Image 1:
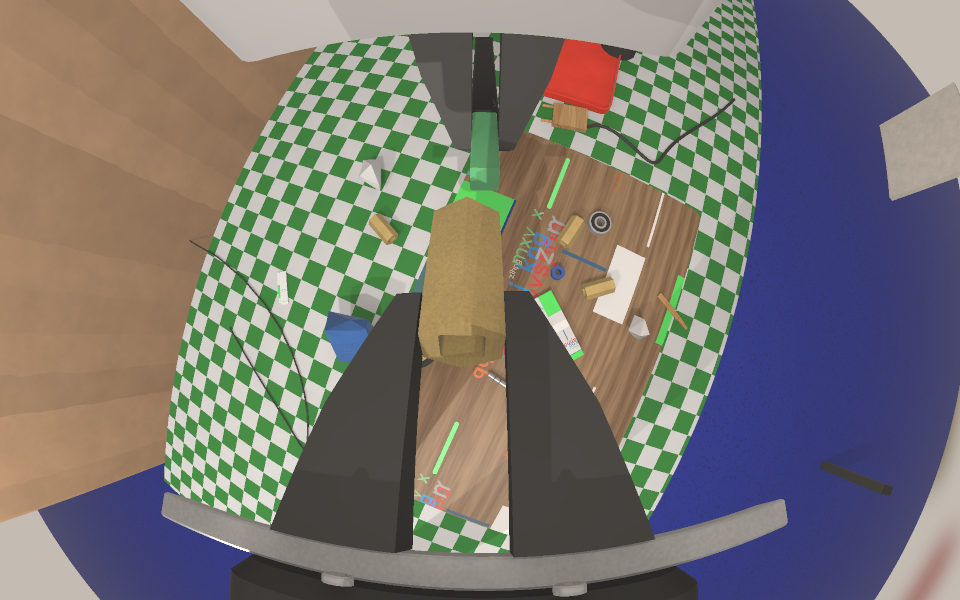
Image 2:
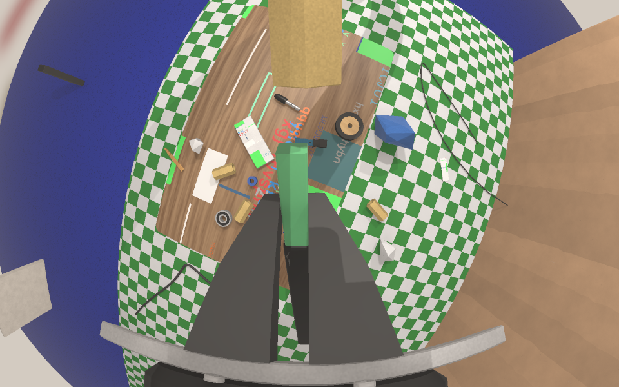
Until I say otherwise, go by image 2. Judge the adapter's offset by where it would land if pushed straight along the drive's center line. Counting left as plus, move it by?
5 mm
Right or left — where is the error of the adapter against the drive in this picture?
Right
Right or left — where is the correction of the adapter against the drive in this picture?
Left
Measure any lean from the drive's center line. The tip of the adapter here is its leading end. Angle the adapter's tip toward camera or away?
toward
